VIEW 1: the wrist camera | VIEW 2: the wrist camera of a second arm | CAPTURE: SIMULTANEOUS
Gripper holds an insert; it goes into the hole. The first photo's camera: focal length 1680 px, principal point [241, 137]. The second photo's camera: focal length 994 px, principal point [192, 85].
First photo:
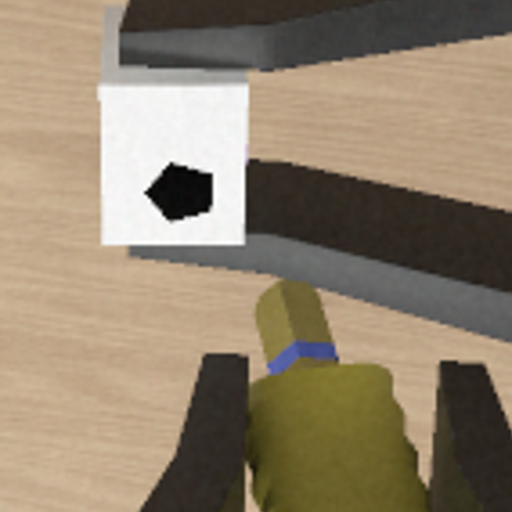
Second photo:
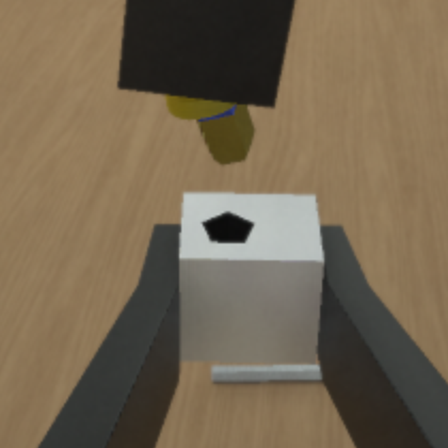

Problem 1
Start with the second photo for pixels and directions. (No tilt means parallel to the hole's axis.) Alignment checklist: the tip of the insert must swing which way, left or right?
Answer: left
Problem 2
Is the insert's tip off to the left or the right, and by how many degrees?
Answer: The right, 16°
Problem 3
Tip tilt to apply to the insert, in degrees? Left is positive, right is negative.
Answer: +16°
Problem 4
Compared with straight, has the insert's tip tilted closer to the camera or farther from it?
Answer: Farther from the camera.
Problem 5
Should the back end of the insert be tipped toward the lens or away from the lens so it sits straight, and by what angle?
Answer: Away from the lens, 10°
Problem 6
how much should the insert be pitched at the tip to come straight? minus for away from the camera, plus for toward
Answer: +10°
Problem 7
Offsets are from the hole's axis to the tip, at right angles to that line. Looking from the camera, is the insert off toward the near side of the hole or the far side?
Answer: Near side
